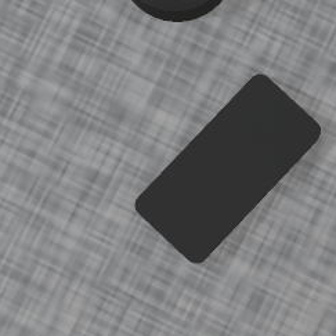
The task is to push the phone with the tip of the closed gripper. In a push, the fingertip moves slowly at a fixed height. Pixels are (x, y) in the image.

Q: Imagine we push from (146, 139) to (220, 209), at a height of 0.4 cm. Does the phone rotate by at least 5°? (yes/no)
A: yes
